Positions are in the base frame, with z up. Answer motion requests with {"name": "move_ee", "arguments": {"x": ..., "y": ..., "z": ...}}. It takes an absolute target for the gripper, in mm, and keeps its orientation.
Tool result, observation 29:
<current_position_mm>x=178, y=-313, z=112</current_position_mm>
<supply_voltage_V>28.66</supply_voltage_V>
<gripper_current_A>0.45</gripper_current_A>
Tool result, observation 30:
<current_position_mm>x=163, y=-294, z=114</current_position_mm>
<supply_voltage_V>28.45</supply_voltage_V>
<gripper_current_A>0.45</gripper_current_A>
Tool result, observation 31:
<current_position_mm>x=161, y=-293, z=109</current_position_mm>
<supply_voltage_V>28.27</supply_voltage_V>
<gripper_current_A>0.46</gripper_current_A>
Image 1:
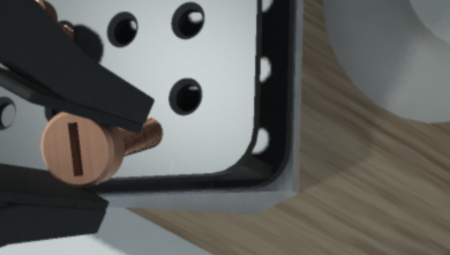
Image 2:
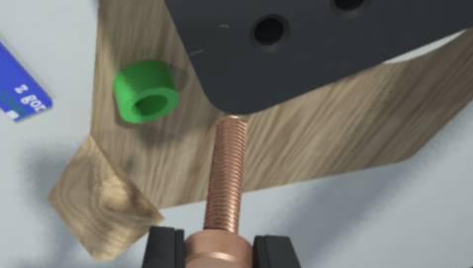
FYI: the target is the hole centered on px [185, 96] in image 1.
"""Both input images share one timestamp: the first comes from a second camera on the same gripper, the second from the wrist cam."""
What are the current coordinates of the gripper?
x=161, y=-293, z=109
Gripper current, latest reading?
0.46 A
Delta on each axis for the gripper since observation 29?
x=-17, y=20, z=-3
